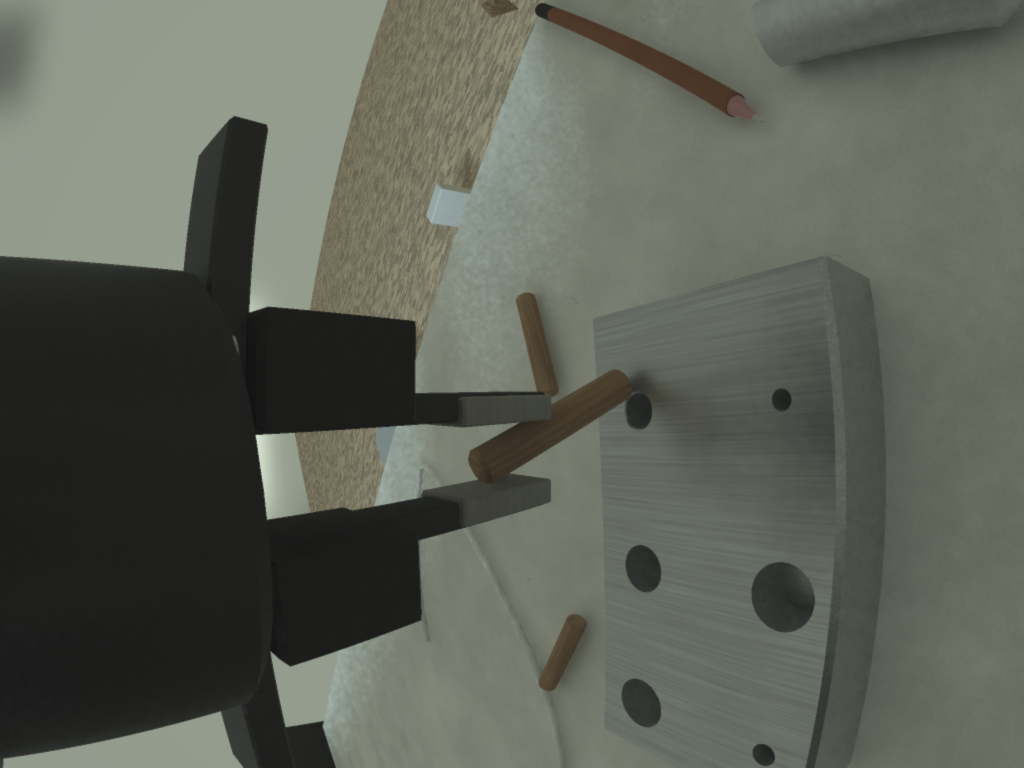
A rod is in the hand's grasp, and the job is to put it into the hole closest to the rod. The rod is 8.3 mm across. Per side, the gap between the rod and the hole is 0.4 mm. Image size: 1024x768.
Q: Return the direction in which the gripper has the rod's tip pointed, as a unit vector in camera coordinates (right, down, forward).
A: [0.78, -0.41, 0.47]
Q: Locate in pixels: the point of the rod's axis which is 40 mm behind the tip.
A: x=492, y=460
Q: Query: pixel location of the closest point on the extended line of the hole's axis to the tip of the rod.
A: x=630, y=411
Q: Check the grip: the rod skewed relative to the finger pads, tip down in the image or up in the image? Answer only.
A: Up
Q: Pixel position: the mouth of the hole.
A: x=637, y=411
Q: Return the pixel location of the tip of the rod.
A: x=621, y=383
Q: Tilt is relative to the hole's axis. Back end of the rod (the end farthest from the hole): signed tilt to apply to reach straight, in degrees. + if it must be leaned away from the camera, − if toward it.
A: -2°
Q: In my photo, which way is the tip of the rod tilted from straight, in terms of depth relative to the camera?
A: Toward the camera
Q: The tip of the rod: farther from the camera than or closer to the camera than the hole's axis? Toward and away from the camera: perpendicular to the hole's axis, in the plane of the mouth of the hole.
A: Farther
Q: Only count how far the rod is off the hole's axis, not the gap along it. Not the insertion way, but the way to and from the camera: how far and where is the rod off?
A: 2.7 mm too far from the camera
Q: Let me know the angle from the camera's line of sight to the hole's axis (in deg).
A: 44°
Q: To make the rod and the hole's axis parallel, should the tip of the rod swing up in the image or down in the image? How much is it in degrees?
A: Down, 24°
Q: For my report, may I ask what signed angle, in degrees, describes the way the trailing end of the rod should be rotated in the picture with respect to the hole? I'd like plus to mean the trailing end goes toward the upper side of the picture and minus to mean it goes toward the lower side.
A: +24°
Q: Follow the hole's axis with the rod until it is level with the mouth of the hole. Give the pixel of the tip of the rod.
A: x=629, y=383
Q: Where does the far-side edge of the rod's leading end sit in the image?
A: x=613, y=383
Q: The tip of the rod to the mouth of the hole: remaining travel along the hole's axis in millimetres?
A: 2.8 mm
